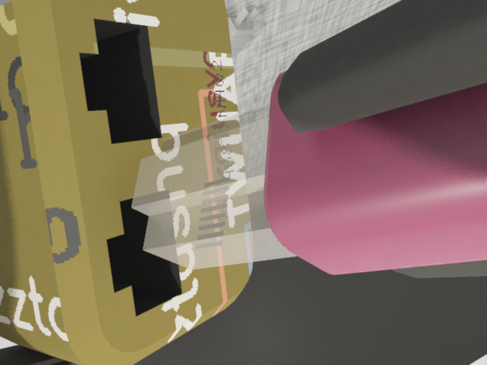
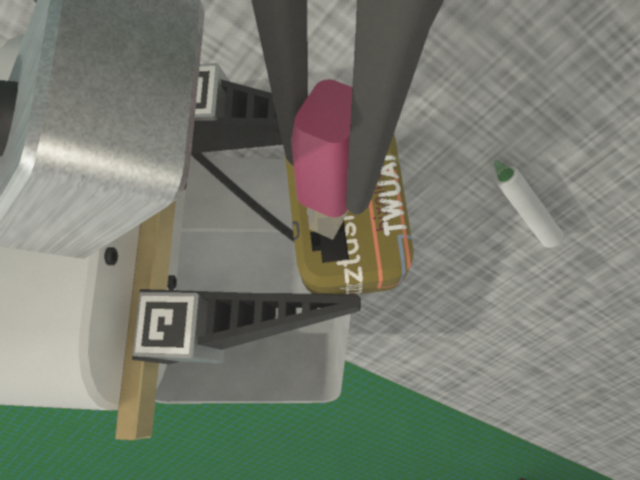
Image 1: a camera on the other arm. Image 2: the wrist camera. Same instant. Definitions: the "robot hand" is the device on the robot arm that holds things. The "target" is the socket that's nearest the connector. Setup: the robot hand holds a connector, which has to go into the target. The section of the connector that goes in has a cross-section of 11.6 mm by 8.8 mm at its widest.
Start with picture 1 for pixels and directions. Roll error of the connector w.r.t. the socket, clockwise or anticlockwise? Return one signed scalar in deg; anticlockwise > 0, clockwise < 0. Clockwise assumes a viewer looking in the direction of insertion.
-33
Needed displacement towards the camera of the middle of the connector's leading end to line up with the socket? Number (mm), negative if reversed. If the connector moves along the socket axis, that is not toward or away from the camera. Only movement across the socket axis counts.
-1.1
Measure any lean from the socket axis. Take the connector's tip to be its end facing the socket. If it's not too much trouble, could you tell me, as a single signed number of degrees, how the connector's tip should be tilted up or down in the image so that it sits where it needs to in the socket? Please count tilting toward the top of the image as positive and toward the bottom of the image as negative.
+10°
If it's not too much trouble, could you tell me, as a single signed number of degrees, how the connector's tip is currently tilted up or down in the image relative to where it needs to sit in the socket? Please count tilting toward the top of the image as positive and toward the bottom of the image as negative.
-10°
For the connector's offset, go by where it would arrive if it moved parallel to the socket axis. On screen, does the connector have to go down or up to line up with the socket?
Down
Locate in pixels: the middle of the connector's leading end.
(175, 204)
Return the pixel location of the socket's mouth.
(153, 250)
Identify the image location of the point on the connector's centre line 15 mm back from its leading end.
(306, 174)
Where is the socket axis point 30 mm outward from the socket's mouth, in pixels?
(454, 277)
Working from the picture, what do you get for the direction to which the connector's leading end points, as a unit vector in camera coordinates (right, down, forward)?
[-0.80, 0.20, 0.56]
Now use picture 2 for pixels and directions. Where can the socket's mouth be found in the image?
(332, 238)
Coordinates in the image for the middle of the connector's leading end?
(331, 216)
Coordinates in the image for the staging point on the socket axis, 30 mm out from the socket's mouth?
(329, 200)
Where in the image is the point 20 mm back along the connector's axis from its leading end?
(331, 174)
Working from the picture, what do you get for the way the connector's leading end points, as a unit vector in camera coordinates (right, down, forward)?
[0.02, 0.43, 0.90]
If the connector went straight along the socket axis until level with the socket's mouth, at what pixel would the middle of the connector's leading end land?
(331, 220)
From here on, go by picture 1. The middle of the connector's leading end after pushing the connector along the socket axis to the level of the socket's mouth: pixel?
(148, 204)
